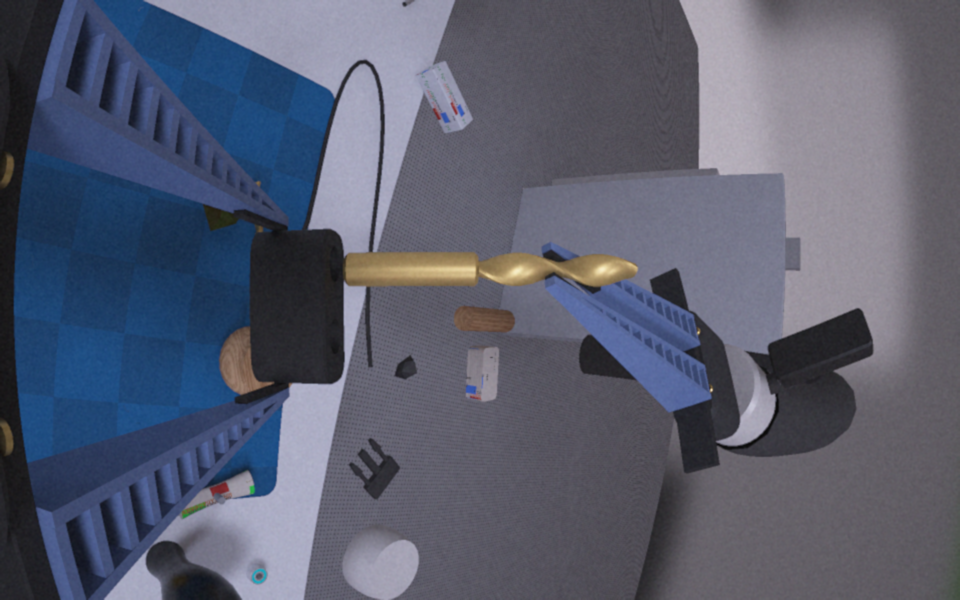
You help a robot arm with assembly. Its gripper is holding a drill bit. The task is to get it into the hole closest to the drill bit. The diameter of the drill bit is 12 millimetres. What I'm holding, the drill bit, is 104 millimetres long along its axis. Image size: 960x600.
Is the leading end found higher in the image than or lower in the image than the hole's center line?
Lower
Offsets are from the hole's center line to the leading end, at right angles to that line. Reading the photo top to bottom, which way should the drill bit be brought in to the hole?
Toward the top
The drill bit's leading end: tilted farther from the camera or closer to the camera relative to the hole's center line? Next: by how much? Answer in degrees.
Closer, 4.4 deg
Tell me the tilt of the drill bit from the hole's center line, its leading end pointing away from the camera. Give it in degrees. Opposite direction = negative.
-4.4
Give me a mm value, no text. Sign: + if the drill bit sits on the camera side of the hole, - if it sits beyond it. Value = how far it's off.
-6.1
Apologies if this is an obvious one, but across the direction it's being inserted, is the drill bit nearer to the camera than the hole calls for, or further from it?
further
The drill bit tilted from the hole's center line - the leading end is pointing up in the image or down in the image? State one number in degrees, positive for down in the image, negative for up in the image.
-0.9
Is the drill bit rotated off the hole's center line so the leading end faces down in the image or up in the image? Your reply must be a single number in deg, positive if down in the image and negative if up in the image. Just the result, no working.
-0.9
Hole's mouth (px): [334, 264]
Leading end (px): [345, 269]
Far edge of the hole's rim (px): [339, 264]
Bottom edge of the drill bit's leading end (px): [345, 282]
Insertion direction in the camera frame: [-1.00, 0.01, 0.01]
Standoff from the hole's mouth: 2.2 mm
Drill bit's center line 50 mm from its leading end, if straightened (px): [487, 267]
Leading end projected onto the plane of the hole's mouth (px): [339, 269]
